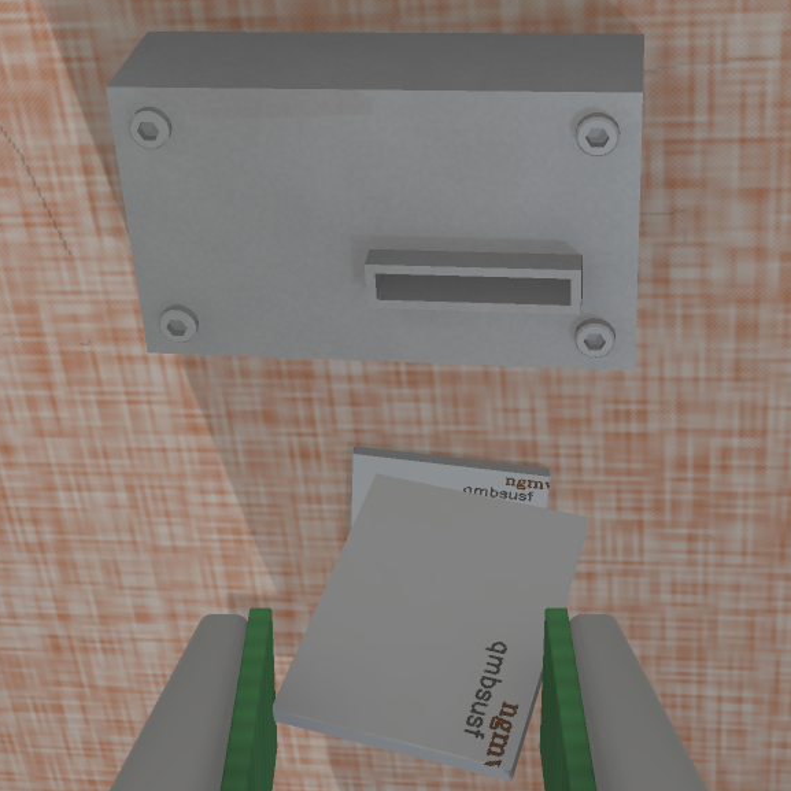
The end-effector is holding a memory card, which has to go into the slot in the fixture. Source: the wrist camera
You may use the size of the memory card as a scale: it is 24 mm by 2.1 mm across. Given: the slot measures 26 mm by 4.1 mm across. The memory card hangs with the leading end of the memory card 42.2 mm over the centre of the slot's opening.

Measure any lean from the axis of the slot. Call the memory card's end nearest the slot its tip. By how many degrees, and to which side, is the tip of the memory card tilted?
8.5° to the right

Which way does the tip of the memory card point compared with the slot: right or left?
Right

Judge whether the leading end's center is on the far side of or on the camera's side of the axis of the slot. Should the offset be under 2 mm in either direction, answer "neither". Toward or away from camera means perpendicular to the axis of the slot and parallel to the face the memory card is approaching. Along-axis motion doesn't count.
neither

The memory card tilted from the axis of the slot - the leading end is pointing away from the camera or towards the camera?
towards

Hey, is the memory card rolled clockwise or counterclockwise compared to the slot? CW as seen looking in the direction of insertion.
clockwise

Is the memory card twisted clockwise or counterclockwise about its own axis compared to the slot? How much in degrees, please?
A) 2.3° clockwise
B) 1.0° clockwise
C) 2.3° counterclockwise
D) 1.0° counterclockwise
A
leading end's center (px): (480, 500)
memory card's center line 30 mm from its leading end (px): (395, 728)
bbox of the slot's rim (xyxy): [374, 273, 570, 305]
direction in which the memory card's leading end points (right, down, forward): [0.31, -0.63, 0.72]
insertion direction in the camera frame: [0.14, -0.50, 0.85]
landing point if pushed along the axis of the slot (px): (512, 301)
